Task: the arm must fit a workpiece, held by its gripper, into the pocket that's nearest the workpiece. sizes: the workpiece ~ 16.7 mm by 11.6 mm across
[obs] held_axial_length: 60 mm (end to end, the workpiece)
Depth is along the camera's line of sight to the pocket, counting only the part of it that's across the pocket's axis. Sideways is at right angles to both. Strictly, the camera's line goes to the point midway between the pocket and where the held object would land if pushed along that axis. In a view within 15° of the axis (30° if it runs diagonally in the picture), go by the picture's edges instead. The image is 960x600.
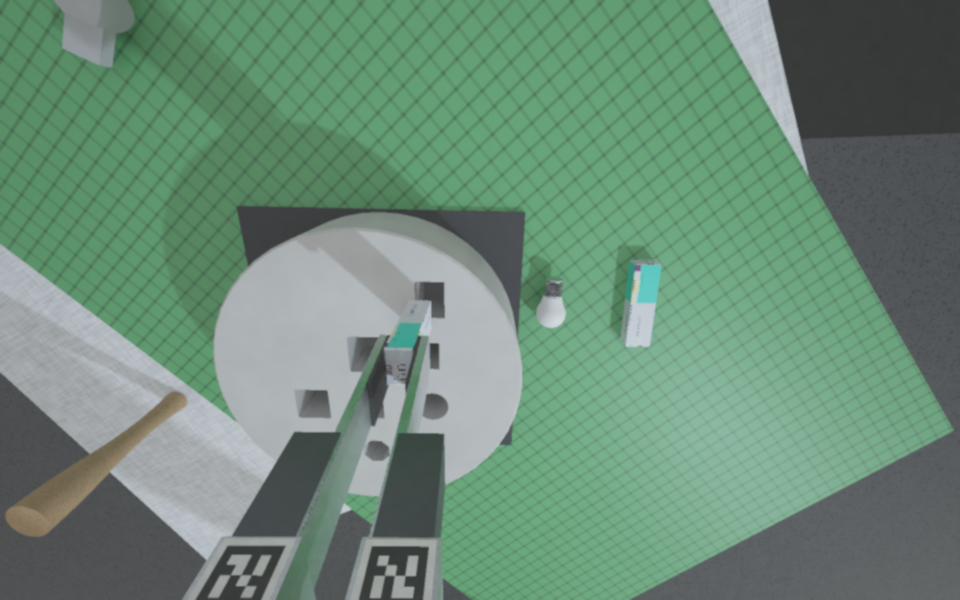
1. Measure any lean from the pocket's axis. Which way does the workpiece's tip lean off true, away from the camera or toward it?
Away
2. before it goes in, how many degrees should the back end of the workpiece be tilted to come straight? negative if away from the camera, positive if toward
-2°
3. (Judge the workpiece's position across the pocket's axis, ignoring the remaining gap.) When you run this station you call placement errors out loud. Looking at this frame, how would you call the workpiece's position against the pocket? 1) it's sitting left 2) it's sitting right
1
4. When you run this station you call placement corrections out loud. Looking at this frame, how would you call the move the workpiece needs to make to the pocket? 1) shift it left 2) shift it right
2
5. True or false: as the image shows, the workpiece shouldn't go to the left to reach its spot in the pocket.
True
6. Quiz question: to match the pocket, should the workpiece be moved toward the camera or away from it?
Toward it
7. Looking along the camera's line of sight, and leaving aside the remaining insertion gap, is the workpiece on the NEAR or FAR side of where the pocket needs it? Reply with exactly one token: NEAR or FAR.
FAR
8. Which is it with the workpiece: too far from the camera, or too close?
Too far from the camera, 9.0 mm.
